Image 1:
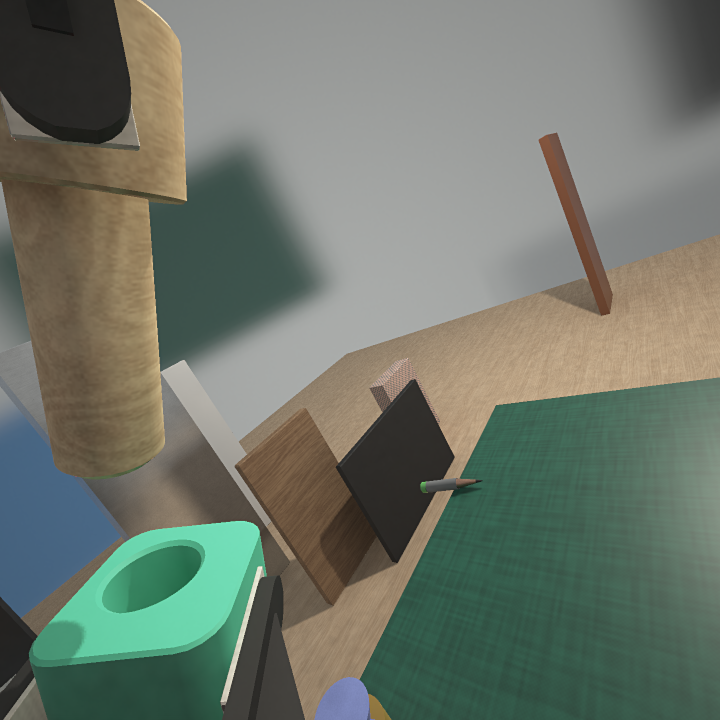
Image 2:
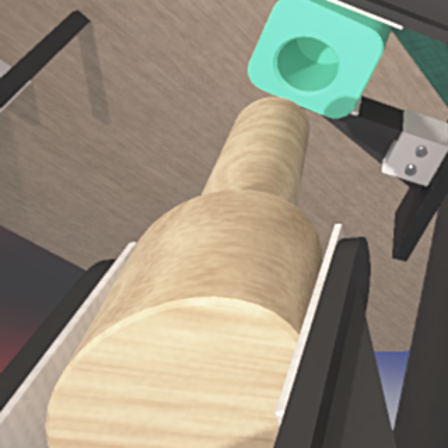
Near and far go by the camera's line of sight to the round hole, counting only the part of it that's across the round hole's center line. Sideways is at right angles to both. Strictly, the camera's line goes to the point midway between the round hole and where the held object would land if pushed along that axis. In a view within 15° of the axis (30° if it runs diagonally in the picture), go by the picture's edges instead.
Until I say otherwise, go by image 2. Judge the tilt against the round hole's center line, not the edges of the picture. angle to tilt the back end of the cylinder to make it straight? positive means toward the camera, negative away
-12.8°

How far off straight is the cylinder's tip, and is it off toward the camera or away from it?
12.8°, away from the camera

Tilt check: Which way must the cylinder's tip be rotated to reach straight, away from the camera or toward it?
The tip must be rotated 12.8° toward the camera.

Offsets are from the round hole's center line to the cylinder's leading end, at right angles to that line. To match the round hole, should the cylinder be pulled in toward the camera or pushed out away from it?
Pulled in

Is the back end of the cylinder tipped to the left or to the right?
right

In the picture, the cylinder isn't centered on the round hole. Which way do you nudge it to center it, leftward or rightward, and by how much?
Leftward, 1.2 mm
